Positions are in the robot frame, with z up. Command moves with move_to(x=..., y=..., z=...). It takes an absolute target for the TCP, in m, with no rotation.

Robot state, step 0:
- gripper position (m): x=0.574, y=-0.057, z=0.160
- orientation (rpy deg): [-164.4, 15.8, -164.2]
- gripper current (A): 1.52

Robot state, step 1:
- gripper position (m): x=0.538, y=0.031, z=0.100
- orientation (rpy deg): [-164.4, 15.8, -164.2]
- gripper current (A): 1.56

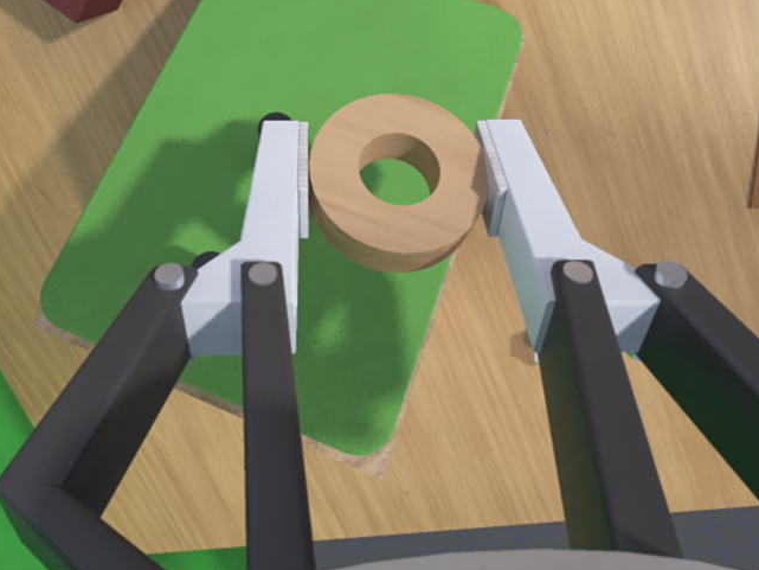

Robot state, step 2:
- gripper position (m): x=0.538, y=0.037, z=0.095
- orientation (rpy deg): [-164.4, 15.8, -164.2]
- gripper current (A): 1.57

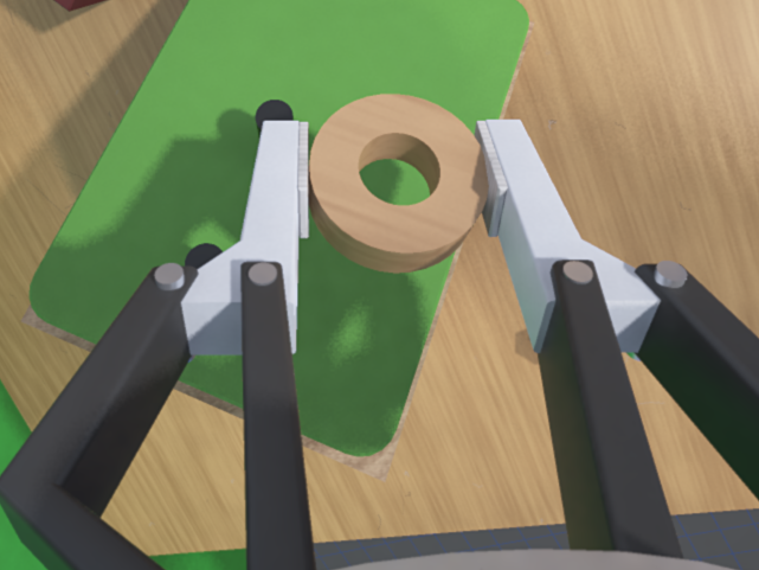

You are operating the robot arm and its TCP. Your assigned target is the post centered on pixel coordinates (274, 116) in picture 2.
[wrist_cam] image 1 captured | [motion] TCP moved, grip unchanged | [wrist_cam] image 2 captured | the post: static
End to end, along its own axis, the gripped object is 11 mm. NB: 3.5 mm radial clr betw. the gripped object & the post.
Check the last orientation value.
[-164.4, 15.8, -164.2]
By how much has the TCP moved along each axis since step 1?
x=0.000, y=0.006, z=-0.005
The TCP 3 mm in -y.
move_to(x=0.538, y=0.034, z=0.095)
